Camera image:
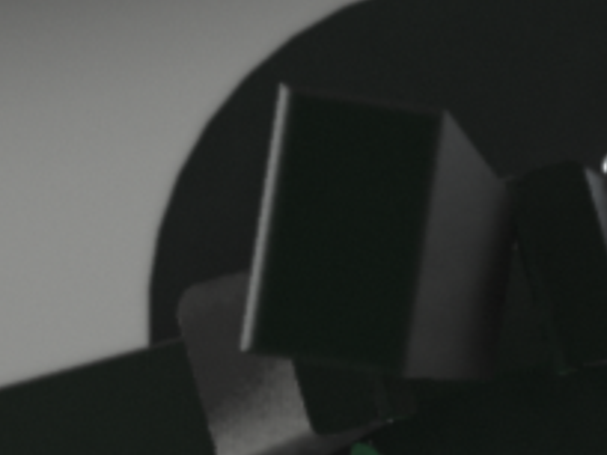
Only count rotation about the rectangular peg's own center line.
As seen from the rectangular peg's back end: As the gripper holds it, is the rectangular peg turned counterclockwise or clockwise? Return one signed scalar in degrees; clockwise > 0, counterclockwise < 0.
-24
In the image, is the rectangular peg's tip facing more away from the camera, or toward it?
toward
